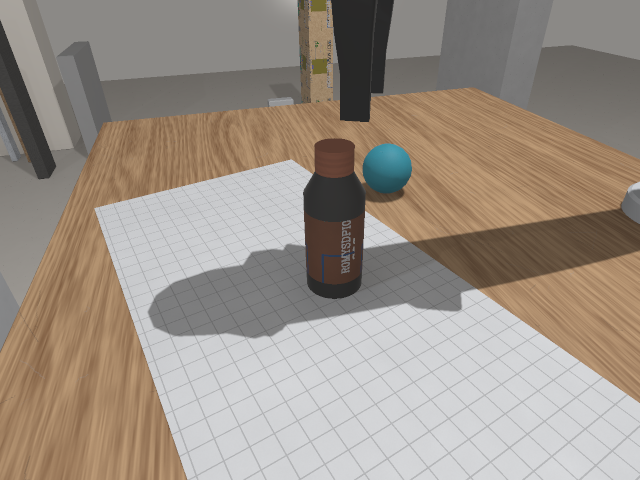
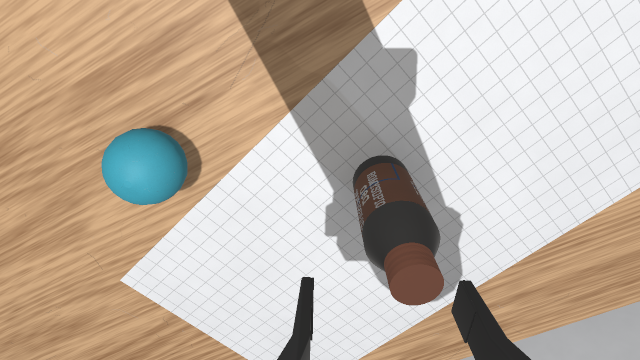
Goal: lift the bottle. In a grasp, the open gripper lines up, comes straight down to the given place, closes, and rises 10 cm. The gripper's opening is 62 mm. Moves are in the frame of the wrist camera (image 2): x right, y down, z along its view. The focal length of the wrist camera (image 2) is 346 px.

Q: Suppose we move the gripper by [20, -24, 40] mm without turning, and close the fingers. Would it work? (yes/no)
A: no

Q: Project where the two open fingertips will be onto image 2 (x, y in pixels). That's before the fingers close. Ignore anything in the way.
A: [352, 225] and [463, 227]

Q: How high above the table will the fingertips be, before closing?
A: 95 mm

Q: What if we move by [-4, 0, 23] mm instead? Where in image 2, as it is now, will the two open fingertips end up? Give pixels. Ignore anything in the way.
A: [306, 278] and [428, 280]

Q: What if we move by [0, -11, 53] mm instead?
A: [315, 245] and [420, 248]
